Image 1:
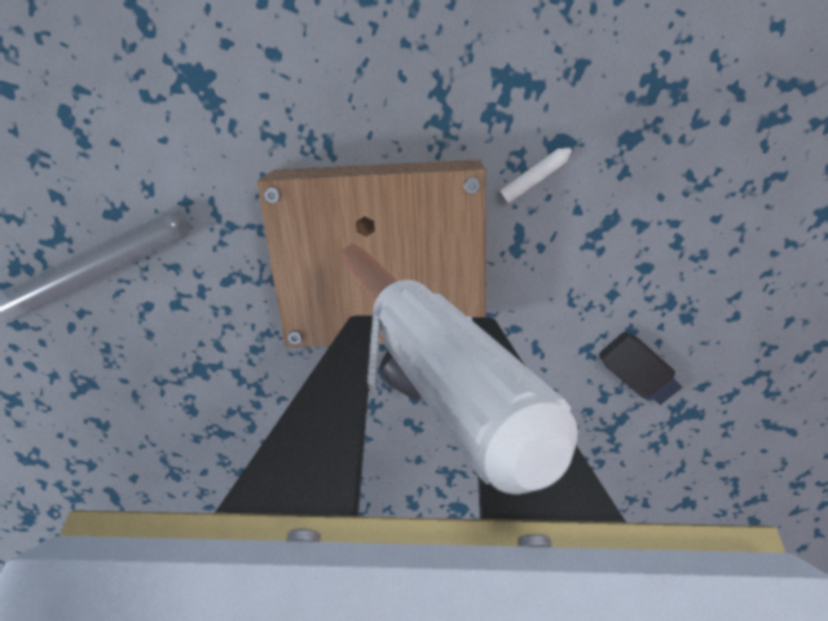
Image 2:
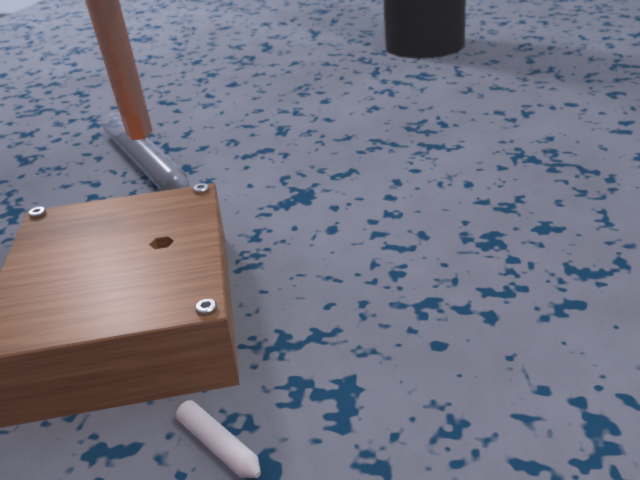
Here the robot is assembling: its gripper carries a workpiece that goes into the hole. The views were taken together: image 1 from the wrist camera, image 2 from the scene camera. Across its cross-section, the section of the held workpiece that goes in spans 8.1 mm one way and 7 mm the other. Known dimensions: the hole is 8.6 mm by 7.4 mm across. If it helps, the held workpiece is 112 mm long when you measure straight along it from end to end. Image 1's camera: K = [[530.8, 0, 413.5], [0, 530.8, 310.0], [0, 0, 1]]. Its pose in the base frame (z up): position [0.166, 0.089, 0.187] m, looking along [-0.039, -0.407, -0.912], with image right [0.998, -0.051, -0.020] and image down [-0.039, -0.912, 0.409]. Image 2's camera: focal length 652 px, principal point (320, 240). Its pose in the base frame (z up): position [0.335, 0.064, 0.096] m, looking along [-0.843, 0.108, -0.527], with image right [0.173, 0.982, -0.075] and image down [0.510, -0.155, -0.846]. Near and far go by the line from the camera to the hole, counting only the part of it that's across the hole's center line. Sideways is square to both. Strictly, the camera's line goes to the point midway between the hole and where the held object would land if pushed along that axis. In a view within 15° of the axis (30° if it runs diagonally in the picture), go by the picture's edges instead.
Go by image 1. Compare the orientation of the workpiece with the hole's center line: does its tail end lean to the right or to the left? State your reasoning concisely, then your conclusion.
Tip at (352, 254)
50 mm back along its center line: (401, 308)
If it were straight, that would be at (326, 320)
The difference has a component of 65.8 px to the right
At about 4.17 px/mm, that's 65.8 / 4.17 = 15.8 mm
Its tail end leans asin(15.8 / 50) = 18° that way, so its tip points to the left
So: Right
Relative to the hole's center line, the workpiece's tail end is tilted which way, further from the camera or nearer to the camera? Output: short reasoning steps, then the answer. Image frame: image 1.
Tip at (352, 254)
50 mm back along its center line: (401, 308)
If it were straight, that would be at (326, 320)
The difference has a component of 32.9 px nearer to the camera
At about 3.77 px/mm, that's 32.9 / 3.77 = 8.7 mm
Its tail end leans asin(8.7 / 50) = 10° that way, so its tip points further from the camera
So: Nearer
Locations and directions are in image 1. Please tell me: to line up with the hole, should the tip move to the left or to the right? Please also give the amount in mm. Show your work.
Tip at (352, 254), hole at (365, 226)
Gap along the axis ≈ 39.7 mm
Pushed straight in, it lands at (365, 223)
Its miss has a component of 1.5 px to the left
Scale that way ≈ 2.57 px/mm
Offset = 1.5 / 2.57 = 0.6 mm
So: Right, 0.6 mm
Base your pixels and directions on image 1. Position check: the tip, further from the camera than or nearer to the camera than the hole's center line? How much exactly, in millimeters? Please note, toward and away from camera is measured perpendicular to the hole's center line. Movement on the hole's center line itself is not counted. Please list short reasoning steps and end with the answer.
Image 1: tip at (352, 254), hole at (365, 226)
Image 2: tip at (139, 132), hole at (161, 242)
Let g be the gap along the axis, d the offset away from image 1's camera, and s the offset to the right in image 1
s ≈ -0.6 mm
In image 1 it looks 10.0 mm out along the axis: 0.28 g + 0.96 d = 10.0
In image 2 it looks 34.3 mm out along the axis: 0.87 g + 0.28 d - 0.41 s = 34.3
Solving: g = 39.5 mm, d = -1.1 mm
So: Nearer, 1.1 mm
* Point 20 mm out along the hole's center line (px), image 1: (359, 241)
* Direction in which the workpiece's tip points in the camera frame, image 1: [-0.34, -0.35, 0.87]
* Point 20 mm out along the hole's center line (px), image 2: (148, 190)
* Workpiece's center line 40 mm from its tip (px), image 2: (107, 18)
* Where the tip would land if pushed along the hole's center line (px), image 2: (165, 242)
